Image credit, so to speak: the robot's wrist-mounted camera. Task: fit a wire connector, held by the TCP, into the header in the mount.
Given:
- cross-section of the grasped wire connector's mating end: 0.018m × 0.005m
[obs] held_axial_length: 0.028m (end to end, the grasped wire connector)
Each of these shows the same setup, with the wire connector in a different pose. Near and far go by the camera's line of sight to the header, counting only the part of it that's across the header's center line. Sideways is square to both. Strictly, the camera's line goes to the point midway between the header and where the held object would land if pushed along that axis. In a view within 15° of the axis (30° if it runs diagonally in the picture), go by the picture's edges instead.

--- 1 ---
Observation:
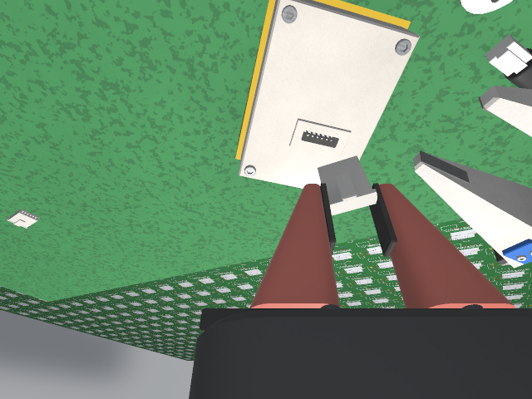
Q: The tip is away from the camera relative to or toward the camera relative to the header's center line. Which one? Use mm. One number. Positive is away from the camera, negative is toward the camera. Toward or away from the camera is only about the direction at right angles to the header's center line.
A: +3.2
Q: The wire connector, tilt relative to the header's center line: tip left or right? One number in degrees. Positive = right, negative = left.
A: 0.0
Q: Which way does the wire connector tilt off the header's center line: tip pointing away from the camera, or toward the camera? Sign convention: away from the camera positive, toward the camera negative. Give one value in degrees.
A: 0.0
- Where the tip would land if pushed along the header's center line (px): (329, 141)

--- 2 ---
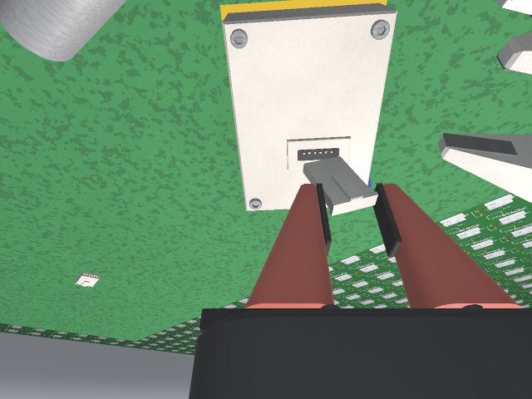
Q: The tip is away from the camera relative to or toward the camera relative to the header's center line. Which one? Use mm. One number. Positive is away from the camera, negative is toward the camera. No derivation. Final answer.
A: +2.5
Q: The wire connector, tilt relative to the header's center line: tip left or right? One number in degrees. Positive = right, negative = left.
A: -17.0
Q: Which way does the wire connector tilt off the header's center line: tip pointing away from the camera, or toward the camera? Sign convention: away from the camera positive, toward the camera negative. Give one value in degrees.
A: -11.1
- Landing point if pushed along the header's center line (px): (320, 159)

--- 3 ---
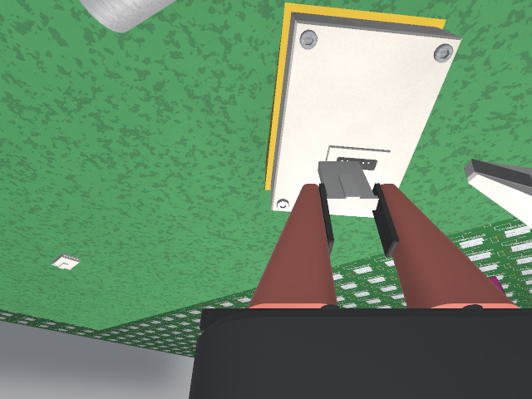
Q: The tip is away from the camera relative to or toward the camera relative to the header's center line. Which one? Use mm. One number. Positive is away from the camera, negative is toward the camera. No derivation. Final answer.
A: -4.5
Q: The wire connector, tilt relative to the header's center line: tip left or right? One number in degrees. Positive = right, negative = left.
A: 0.0
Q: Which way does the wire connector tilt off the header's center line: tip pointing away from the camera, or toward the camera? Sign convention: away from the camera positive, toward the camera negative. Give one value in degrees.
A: 0.0
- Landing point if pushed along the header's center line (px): (336, 162)

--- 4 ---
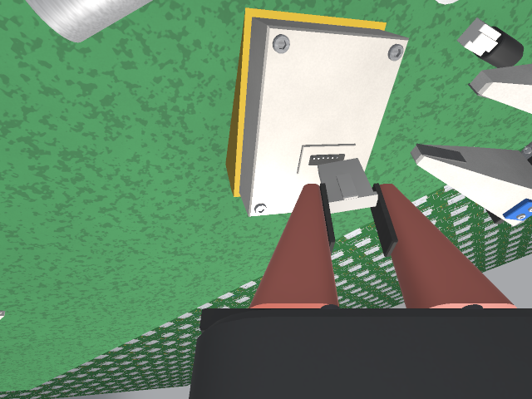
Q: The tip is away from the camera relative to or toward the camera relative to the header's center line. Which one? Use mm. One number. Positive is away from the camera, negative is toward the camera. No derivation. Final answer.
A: -2.3
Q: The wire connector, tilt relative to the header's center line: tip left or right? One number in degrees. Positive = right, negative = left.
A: +12.4
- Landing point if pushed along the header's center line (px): (327, 154)

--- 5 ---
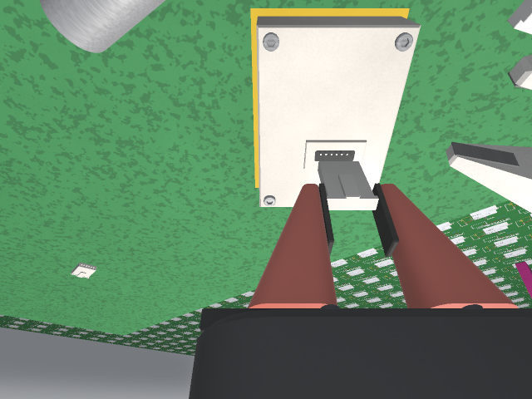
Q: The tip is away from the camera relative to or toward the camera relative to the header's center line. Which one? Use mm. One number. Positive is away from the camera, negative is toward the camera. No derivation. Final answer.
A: 0.0
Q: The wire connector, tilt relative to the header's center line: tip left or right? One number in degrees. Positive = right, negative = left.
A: 0.0
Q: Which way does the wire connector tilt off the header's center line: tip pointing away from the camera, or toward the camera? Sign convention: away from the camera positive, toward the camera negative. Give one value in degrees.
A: 0.0
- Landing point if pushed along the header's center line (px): (334, 155)

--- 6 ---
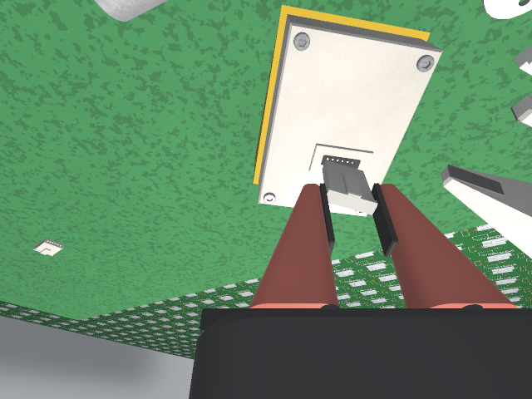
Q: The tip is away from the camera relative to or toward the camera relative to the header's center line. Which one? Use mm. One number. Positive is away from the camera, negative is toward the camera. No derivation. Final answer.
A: -2.6
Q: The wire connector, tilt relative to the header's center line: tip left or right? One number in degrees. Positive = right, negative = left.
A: +2.4
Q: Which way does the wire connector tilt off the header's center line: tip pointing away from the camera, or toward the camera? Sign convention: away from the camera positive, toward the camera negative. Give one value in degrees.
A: +7.8
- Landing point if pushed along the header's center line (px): (338, 158)

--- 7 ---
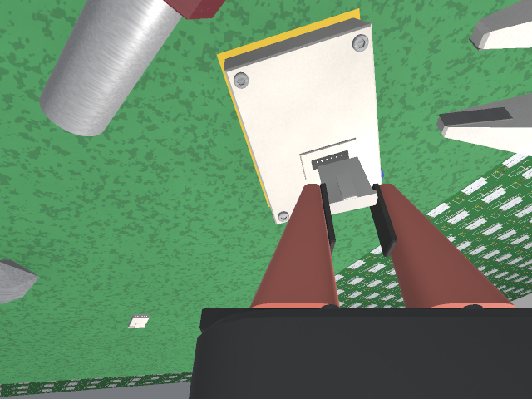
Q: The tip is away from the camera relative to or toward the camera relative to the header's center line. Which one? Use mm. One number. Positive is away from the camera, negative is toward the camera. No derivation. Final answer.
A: -4.4
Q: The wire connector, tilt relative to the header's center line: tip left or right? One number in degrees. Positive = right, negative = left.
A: +5.9
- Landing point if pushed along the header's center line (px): (329, 151)
